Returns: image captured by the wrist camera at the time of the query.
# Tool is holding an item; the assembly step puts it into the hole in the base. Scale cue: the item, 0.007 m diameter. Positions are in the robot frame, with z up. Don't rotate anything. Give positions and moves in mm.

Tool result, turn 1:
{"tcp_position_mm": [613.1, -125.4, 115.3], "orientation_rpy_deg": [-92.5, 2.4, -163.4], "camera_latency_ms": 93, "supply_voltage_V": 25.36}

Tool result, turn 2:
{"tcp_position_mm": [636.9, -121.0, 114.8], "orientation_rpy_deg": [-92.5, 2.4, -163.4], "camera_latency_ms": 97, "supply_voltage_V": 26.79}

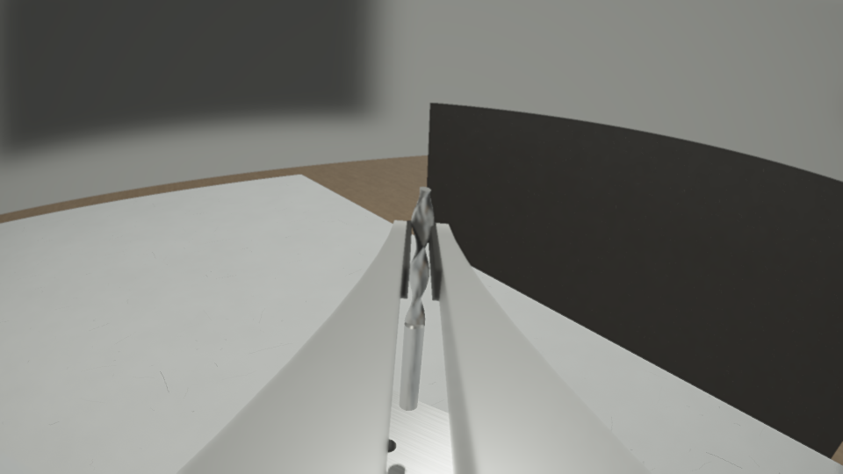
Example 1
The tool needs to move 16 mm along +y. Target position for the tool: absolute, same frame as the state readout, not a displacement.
[636.9, -105.0, 114.8]

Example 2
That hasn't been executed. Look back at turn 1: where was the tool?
[613.1, -125.4, 115.3]

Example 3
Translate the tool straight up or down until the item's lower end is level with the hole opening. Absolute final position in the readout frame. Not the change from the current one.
[636.9, -121.0, 91.4]
